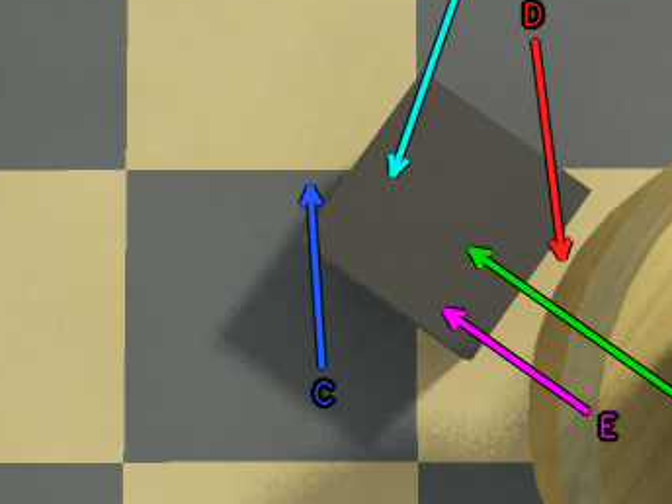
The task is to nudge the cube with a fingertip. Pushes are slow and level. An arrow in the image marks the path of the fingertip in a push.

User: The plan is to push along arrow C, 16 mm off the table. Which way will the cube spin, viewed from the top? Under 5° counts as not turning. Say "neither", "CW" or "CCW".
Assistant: CW
